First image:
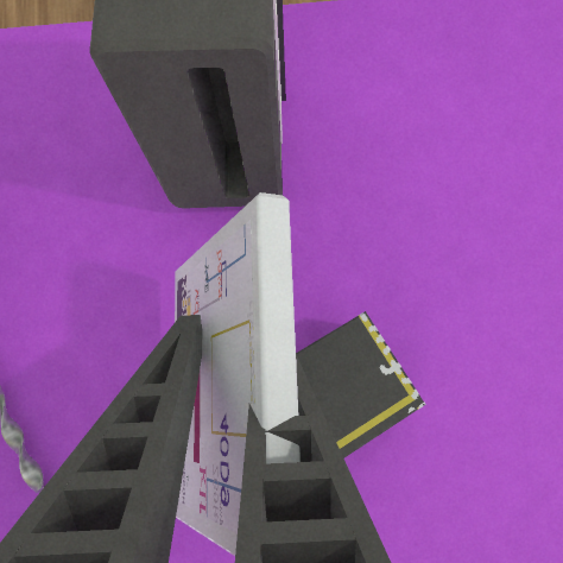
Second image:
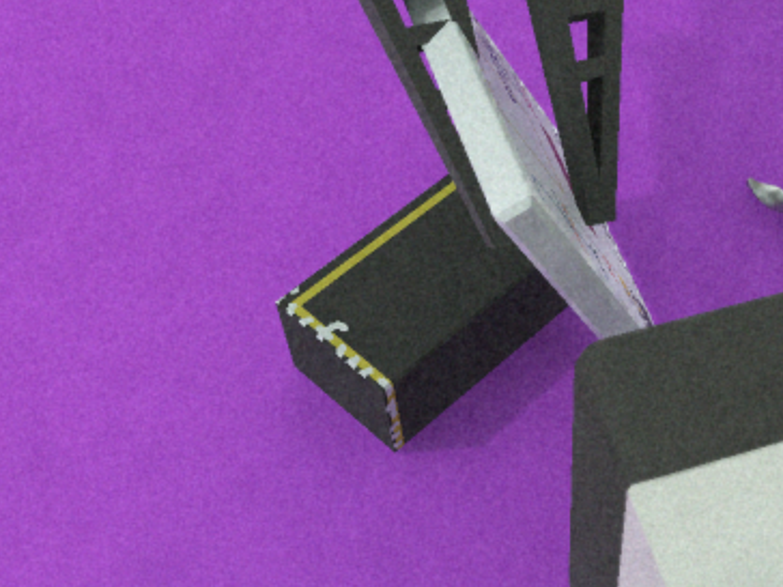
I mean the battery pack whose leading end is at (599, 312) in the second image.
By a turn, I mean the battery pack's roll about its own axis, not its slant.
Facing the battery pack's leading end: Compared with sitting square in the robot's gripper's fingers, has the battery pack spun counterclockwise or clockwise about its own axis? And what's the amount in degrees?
counterclockwise, 25 degrees
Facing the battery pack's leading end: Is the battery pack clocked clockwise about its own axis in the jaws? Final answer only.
no
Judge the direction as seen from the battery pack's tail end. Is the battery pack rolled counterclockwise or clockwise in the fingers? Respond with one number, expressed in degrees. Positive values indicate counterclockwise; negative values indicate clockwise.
-25
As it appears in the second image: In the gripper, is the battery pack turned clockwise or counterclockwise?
counterclockwise
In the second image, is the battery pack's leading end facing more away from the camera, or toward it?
toward
